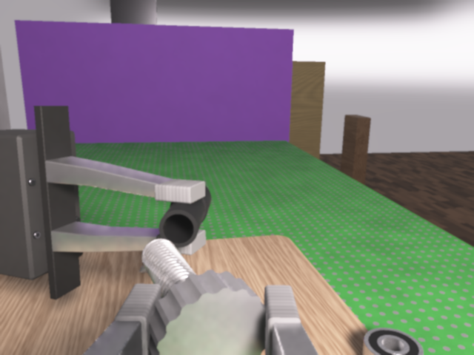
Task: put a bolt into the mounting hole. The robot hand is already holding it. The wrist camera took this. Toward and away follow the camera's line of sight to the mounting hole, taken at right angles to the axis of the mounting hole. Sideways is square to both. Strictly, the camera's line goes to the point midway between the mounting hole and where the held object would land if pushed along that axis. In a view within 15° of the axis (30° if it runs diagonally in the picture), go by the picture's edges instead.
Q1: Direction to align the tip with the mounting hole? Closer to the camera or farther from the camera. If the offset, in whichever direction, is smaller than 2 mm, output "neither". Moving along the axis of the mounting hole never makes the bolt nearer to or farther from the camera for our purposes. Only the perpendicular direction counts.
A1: Closer
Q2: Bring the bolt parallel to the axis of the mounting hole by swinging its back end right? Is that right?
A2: No
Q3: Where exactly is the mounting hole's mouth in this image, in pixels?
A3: [178, 228]
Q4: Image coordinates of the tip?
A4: [158, 254]
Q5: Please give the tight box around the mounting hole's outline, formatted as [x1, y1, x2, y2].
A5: [163, 214, 193, 243]
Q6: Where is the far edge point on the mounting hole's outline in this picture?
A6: [171, 241]
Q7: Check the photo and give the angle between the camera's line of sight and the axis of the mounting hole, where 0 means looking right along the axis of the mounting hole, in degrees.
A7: 19.6
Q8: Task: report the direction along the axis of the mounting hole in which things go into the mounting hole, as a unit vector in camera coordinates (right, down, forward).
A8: [0.01, -0.18, 0.98]
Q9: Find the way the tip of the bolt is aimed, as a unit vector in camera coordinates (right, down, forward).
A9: [-0.44, -0.25, 0.86]
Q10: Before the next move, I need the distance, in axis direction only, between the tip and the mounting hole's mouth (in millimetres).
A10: 32
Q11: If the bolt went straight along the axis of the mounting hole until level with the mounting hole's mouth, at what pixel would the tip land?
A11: [170, 232]
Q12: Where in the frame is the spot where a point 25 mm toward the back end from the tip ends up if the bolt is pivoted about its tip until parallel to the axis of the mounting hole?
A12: [145, 277]
